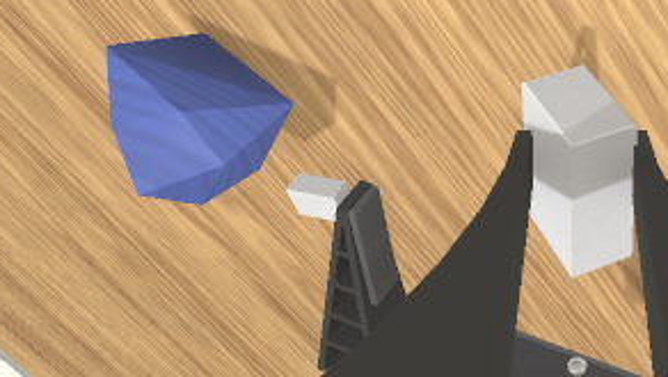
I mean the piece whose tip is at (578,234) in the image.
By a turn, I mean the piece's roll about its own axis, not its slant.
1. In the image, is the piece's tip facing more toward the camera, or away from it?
Away
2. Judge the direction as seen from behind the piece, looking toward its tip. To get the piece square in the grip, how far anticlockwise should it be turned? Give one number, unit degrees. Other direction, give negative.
-26.8
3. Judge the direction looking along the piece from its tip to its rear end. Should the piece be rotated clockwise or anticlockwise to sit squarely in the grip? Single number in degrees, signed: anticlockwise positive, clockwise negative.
26.8
